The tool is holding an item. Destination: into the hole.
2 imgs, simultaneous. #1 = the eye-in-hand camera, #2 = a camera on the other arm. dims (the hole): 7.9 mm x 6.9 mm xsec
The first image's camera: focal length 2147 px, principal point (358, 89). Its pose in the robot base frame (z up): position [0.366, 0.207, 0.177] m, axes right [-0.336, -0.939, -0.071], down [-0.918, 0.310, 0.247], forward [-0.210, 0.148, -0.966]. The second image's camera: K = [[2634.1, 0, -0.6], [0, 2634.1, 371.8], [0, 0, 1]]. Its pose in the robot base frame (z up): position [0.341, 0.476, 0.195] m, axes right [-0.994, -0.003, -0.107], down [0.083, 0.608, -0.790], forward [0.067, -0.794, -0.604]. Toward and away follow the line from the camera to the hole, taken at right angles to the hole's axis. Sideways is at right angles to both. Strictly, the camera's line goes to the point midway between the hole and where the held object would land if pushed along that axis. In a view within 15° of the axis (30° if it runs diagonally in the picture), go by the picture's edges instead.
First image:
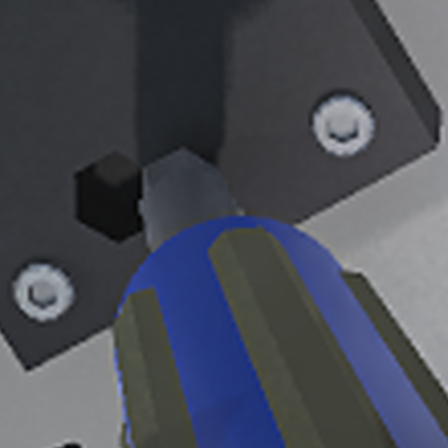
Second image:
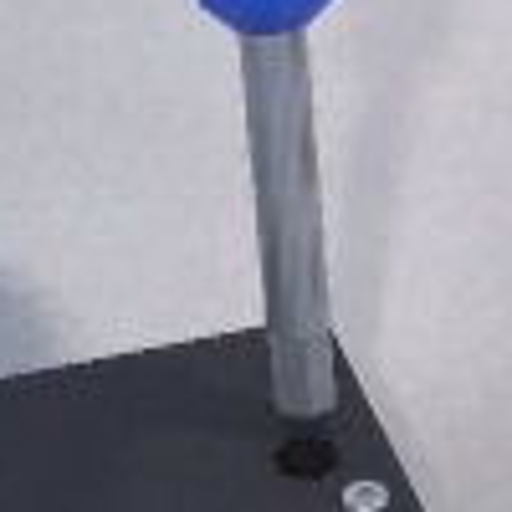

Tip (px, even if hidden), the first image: (180, 190)
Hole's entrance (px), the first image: (116, 197)
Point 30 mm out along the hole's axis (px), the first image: (37, 327)
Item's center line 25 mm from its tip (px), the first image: (207, 258)
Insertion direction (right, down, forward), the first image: [0.07, -0.25, 0.97]
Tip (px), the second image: (306, 407)
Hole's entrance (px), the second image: (307, 458)
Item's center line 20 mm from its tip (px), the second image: (290, 237)
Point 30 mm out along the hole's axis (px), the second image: (296, 231)
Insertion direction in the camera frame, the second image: [0.11, 0.79, 0.60]
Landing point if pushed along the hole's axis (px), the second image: (306, 424)
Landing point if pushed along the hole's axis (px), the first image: (184, 181)
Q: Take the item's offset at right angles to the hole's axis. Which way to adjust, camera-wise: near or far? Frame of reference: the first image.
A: Far.
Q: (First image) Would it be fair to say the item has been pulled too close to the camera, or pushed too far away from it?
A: pulled
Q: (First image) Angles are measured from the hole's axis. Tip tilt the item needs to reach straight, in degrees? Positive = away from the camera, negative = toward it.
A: -12°
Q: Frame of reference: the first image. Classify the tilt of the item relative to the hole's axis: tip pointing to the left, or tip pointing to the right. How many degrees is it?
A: 8 deg left
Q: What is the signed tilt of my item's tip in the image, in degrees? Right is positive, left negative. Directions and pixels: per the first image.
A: -8°
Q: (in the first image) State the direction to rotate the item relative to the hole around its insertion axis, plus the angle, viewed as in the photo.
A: counterclockwise, 5°
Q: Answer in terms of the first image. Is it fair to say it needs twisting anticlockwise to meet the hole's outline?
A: Yes
